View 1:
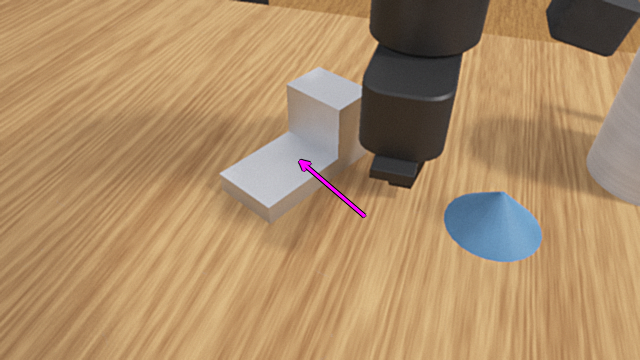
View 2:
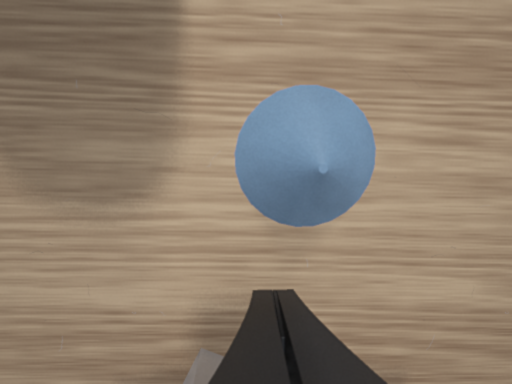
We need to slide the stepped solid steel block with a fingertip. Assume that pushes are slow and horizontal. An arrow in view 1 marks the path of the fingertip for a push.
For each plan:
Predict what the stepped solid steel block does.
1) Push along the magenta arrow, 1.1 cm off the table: It slides, and turns clockwise by about 25° (seen from above).
